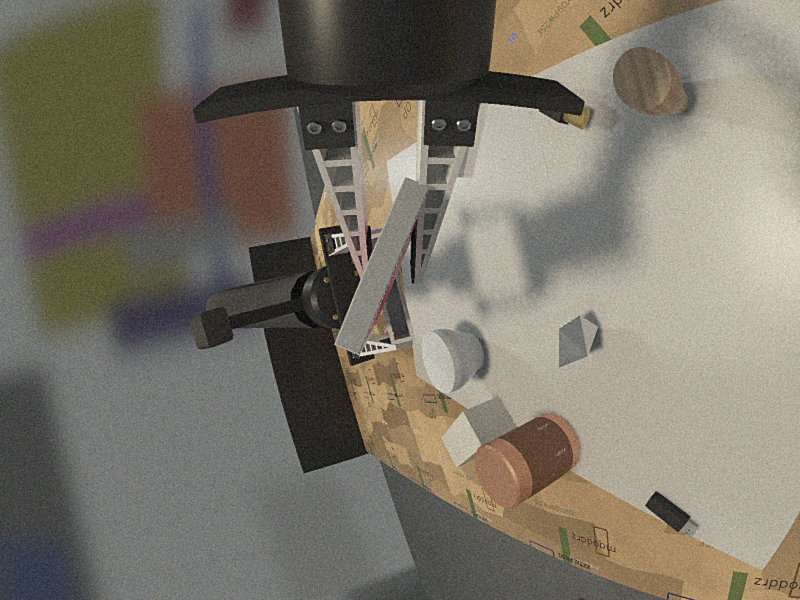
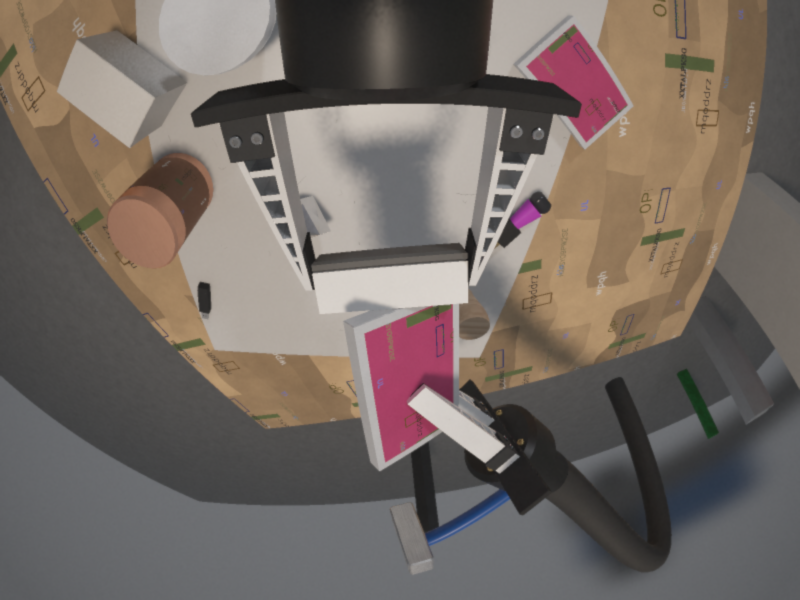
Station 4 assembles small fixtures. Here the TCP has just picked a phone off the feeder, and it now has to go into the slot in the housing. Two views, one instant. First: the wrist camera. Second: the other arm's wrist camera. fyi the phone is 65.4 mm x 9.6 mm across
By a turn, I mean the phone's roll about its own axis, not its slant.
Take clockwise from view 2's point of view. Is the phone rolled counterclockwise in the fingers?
yes
